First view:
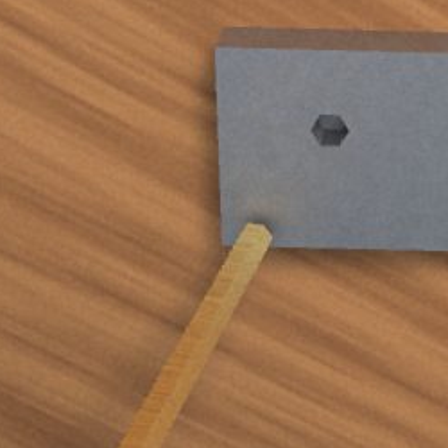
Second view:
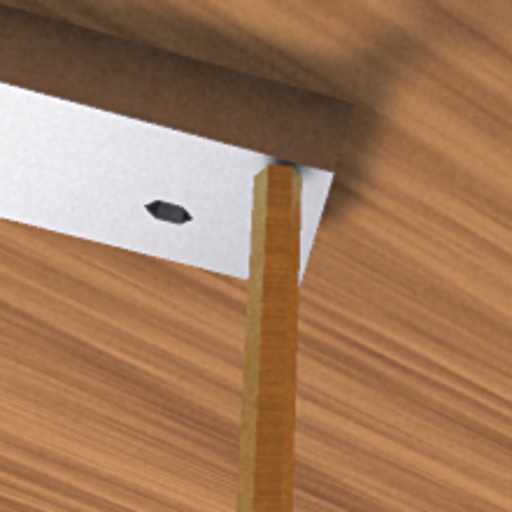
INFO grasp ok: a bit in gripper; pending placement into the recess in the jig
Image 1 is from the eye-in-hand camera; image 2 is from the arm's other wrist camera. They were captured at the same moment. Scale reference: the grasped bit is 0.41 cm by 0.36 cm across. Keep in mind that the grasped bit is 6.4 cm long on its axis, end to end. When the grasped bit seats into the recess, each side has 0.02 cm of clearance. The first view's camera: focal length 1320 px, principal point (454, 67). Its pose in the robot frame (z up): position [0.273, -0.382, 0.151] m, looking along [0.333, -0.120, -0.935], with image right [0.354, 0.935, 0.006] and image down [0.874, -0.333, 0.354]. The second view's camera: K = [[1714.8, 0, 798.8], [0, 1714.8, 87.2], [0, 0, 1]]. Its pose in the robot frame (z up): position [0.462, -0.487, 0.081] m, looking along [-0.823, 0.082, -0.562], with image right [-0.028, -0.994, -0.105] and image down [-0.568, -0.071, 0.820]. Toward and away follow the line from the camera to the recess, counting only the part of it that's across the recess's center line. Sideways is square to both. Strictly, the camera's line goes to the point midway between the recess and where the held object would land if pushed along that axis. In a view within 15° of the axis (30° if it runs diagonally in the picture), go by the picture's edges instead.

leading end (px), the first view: (257, 234)
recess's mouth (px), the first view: (329, 130)
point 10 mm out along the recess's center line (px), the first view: (322, 166)
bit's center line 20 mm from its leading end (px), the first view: (195, 345)
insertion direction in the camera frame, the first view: [-0.01, -0.35, 0.94]
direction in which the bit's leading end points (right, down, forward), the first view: [0.21, -0.50, 0.84]
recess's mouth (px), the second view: (168, 212)
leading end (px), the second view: (278, 175)
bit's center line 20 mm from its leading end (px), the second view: (270, 373)
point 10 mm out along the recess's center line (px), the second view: (134, 308)
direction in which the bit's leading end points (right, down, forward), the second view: [-0.16, -0.76, 0.63]
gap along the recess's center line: 0.06 cm
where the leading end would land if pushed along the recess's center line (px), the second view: (280, 170)
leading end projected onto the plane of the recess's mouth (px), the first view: (258, 232)
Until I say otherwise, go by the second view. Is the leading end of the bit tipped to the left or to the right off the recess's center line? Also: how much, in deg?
12° left
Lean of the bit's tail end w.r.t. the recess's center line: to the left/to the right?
right
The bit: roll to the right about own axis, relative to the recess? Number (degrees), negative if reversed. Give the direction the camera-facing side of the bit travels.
-1
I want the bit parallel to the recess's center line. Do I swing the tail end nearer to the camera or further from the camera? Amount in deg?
11° further
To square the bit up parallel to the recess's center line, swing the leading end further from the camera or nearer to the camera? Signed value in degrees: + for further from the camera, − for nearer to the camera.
-11
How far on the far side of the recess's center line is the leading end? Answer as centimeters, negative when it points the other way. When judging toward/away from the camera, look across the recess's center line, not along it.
-1.42
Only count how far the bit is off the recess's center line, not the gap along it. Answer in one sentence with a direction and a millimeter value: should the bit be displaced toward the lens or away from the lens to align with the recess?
It should be displaced 14.2 mm away from the lens.
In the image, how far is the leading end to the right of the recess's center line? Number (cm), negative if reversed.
+0.79
